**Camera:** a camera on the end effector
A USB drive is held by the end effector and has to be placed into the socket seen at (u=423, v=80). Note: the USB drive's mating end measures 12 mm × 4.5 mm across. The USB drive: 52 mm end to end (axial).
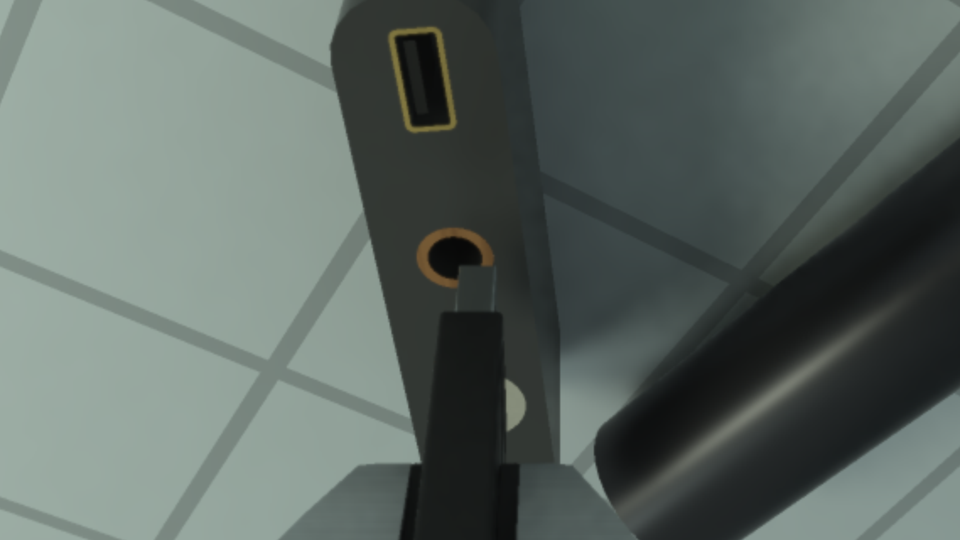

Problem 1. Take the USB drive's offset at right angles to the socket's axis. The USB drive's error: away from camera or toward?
Away from the camera.
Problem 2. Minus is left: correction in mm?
-9.6 mm
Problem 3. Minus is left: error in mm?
9.6 mm
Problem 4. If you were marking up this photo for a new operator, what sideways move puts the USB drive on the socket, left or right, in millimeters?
Left, 9.6 mm
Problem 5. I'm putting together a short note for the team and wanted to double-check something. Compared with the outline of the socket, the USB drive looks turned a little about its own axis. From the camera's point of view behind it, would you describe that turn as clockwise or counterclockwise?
Clockwise
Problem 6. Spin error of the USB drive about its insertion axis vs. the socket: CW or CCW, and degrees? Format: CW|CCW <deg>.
CW 5
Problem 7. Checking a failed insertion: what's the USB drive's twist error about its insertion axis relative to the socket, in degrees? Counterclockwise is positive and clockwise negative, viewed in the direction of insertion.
-5°
